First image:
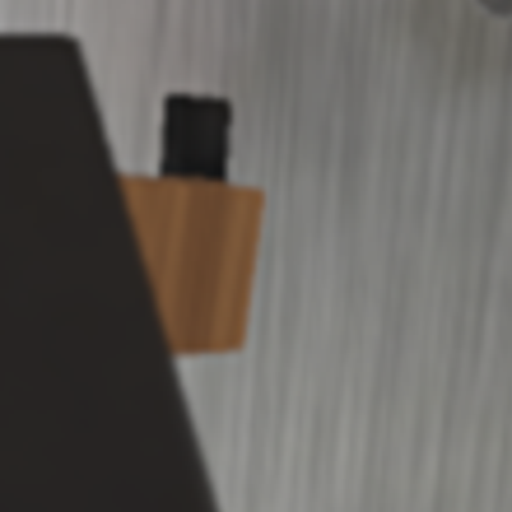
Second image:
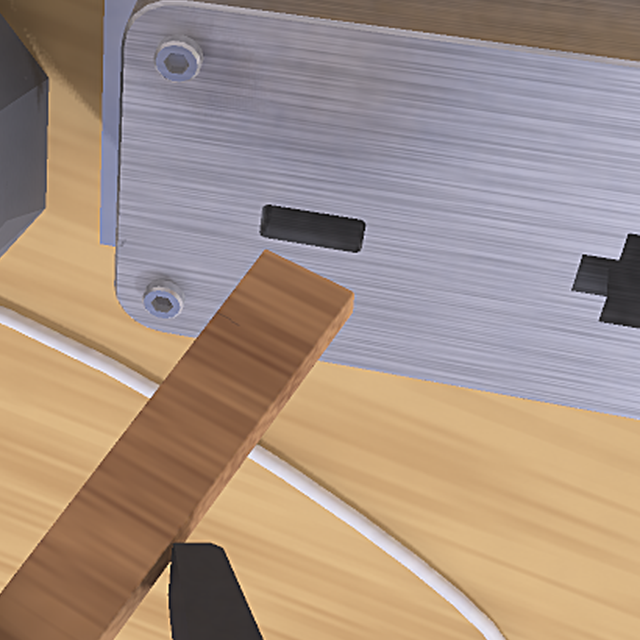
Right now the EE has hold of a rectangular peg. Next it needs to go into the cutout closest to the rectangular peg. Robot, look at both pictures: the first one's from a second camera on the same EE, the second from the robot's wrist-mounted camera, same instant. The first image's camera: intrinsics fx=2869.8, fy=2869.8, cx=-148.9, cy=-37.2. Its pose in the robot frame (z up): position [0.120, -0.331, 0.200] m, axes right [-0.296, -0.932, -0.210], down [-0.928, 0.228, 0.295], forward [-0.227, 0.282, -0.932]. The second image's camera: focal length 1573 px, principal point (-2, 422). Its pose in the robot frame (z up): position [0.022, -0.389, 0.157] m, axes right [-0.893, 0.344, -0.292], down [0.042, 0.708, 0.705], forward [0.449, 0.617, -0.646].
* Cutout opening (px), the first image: (193, 171)
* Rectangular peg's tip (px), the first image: (225, 265)
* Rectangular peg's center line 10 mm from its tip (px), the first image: (167, 265)
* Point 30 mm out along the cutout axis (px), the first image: (134, 387)
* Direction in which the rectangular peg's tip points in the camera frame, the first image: [0.43, 0.10, 0.90]
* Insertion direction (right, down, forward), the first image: [0.21, -0.30, 0.93]
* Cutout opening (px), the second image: (311, 228)
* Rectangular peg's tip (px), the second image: (308, 281)
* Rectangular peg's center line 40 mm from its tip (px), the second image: (49, 626)
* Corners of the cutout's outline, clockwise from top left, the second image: (262, 203), (366, 220), (360, 253), (258, 236)
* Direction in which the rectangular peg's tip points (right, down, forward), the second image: [0.60, -0.74, 0.32]
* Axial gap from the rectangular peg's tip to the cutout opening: 11.0 mm
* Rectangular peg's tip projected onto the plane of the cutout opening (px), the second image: (327, 206)
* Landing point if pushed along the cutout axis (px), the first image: (241, 194)
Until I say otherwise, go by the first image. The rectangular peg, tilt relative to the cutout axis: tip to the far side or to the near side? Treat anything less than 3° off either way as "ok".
Far side
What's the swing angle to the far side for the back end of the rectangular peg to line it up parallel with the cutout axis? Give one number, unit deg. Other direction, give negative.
19
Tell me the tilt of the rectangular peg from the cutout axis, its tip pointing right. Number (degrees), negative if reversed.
18
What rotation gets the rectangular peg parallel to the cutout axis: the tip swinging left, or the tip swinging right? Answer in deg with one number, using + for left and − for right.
18
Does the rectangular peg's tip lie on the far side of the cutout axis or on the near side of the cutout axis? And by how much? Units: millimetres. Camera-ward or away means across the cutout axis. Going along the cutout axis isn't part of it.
Far side, 0.6 mm
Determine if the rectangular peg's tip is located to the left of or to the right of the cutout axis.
Right
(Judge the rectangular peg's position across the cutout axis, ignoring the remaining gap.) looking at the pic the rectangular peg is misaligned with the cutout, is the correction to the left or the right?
to the left
